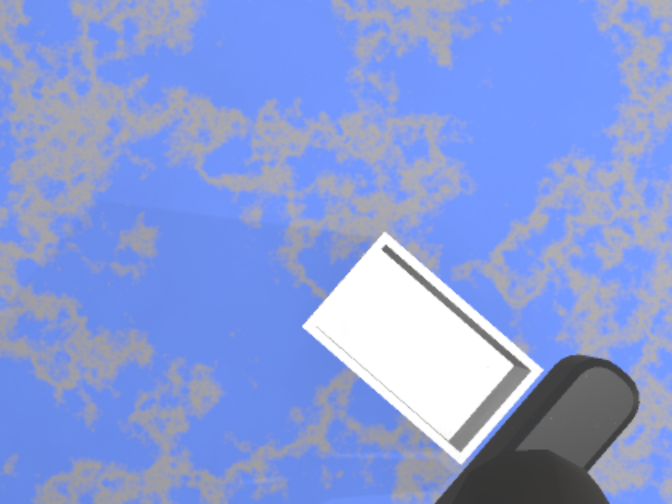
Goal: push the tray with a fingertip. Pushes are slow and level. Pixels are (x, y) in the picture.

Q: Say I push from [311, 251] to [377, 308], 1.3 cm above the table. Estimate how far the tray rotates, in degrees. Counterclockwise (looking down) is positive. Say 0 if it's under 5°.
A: 0
